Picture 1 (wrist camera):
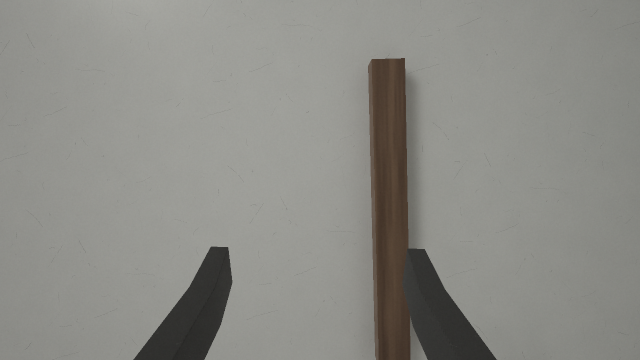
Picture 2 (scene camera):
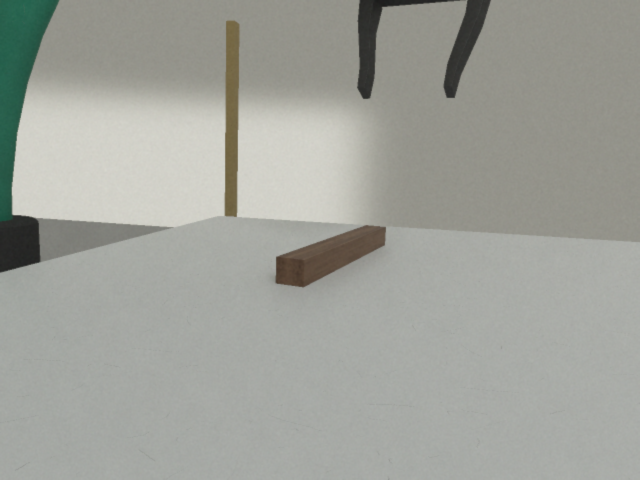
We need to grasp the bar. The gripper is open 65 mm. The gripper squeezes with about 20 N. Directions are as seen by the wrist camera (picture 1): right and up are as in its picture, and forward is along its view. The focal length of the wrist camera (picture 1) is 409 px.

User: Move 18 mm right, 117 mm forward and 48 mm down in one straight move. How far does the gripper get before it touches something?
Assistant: All the way

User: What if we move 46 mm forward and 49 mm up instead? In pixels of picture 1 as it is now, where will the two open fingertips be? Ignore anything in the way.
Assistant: (251, 143) and (385, 145)

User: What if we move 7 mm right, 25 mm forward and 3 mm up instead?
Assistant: (259, 247) and (408, 248)

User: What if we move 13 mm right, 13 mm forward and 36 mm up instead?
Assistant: (269, 169) and (430, 170)

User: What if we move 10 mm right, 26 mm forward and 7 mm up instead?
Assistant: (265, 237) and (414, 239)
